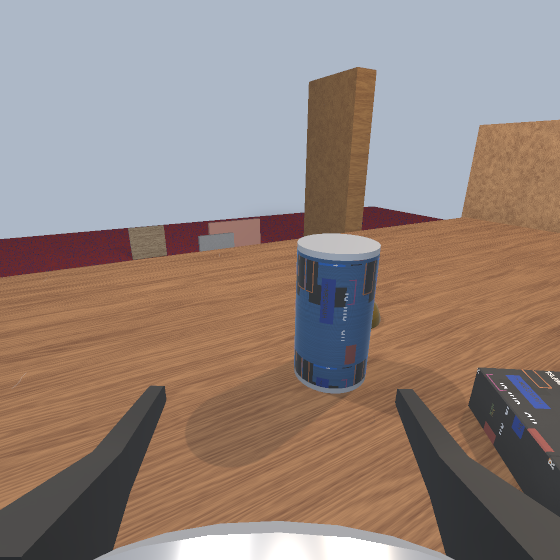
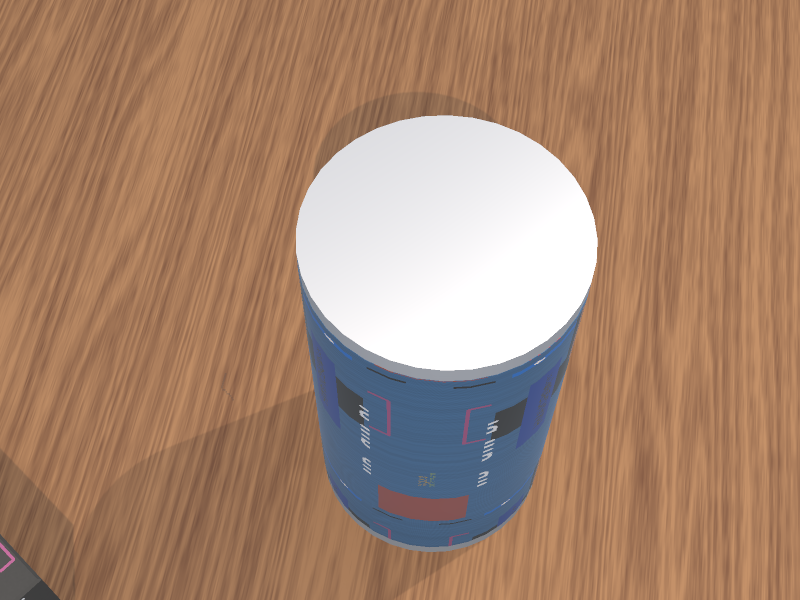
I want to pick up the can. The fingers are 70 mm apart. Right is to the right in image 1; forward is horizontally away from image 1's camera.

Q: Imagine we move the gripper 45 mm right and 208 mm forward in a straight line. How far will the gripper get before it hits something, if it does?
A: About 160 mm
